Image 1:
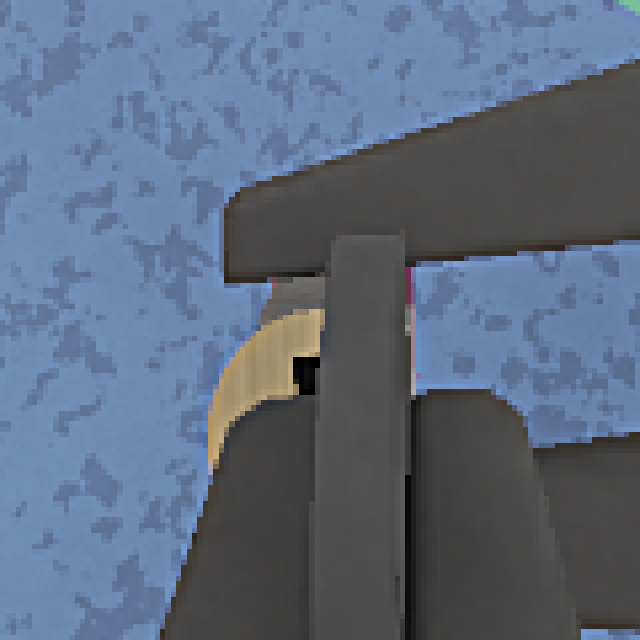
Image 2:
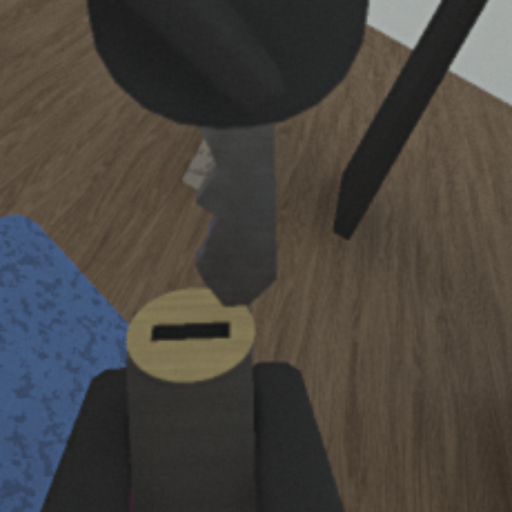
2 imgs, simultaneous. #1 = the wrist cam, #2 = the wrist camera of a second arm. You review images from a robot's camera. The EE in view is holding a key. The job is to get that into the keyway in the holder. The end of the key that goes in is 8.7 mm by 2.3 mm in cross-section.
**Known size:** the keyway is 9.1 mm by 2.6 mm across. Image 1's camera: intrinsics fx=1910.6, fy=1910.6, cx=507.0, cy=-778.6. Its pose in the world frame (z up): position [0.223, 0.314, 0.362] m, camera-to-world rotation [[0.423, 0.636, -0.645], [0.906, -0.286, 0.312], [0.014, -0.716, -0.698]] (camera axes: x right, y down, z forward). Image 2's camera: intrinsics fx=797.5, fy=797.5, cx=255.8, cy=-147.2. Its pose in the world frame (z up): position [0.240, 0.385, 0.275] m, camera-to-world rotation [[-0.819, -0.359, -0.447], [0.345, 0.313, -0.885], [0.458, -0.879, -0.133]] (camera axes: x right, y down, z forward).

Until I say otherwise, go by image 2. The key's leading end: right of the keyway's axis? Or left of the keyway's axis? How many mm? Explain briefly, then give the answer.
Leading end at [236, 299], keyway at [191, 331]
Gap along the axis ≈ 8.5 mm
Pushed straight in, it lands at [238, 371]
Its miss has a component of 45.7 px right
Scale that way ≈ 9.04 px/mm
Offset = 45.7 / 9.04 = 5.1 mm
Answer: Right, 5.1 mm
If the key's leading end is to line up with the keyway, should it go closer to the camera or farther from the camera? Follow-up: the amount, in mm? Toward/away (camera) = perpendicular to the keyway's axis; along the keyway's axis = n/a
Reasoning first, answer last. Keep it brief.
Image 2: leading end at [236, 299], keyway at [191, 331]
Image 1: leading end at [397, 370], keyway at [315, 430]
Let g be the gap along the axis, d the offset away from image 2's camera, and s the offset to the right in image 2
s ≈ 5.1 mm
In image 2 it looks 2.6 mm out along the axis: 0.78 g + 0.62 d - 0.02 s = 2.6
In image 1 it looks 4.1 mm across the axis (right is positive): -0.93 d - 0.36 s = 4.1
Solving: g = 8.5 mm, d = -6.4 mm
Answer: Farther, 6.4 mm
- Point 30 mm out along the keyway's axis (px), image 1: [269, 602]
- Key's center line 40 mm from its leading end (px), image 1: [361, 614]
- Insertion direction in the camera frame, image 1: [-0.02, 0.30, 0.95]
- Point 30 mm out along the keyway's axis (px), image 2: [182, 82]
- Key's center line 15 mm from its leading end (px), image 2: [232, 166]
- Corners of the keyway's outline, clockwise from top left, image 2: [152, 325], [230, 321], [230, 338], [150, 341]
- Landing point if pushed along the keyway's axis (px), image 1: [402, 336]
